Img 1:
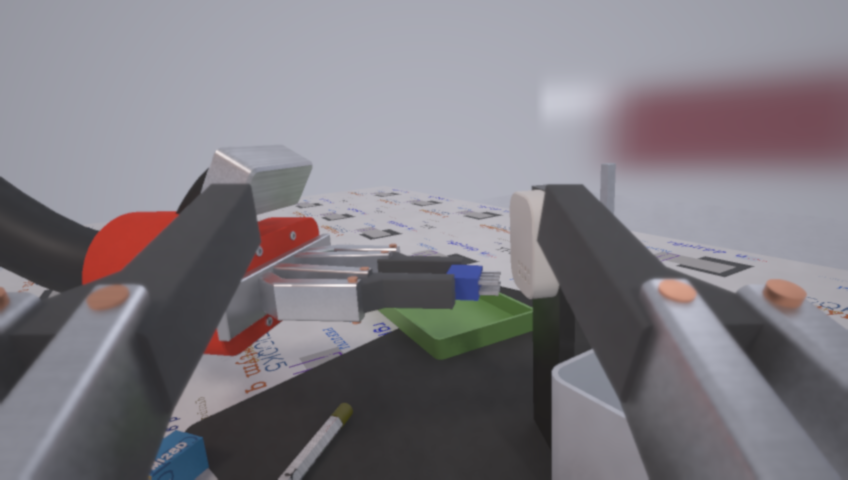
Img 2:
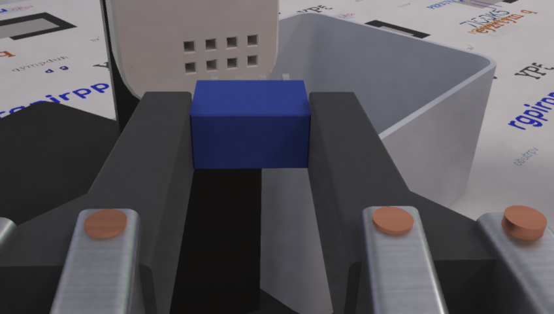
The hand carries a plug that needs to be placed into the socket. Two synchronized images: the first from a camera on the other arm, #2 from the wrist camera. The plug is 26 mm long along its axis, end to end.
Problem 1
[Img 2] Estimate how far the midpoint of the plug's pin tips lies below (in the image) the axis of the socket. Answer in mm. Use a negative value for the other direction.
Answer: 3.5

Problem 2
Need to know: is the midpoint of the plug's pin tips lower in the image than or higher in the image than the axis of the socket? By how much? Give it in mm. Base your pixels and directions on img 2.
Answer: Lower, 3.5 mm

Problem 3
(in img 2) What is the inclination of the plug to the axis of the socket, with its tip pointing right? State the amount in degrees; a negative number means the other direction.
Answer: 19

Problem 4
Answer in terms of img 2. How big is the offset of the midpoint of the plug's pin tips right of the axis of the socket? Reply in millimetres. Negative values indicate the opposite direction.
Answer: 2.5

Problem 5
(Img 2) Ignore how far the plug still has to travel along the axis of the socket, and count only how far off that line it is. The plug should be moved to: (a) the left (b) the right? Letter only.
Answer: a
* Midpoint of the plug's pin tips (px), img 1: (499,282)
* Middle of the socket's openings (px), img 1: (523,272)
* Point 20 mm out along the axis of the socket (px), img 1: (483,275)
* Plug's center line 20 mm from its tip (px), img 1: (459,281)
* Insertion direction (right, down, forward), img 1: [0.99, -0.09, 0.08]
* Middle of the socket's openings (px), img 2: (221,54)
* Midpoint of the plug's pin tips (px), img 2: (250,87)
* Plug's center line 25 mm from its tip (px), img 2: (250,141)
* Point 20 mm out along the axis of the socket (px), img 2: (250,86)
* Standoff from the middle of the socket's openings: 12.8 mm
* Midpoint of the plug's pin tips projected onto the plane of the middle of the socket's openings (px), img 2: (232,67)
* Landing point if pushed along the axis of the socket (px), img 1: (525,280)
